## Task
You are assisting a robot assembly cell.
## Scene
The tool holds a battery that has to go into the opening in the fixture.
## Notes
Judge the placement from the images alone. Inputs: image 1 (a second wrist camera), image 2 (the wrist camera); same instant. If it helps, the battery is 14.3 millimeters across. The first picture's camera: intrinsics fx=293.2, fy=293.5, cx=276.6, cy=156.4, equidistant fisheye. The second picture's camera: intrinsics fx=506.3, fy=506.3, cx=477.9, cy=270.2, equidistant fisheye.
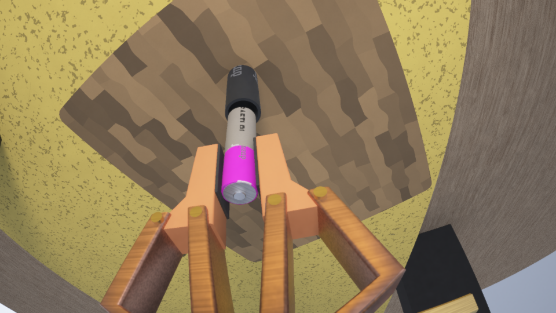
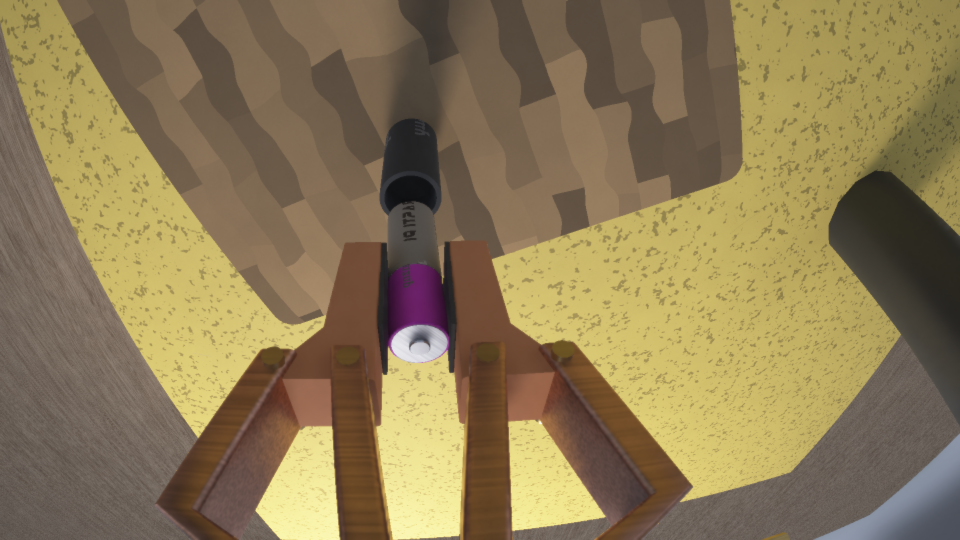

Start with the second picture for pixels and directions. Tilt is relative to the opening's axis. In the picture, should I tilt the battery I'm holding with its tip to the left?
No
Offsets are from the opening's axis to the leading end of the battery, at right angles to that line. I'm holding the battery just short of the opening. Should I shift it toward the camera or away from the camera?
I should shift it toward the camera.
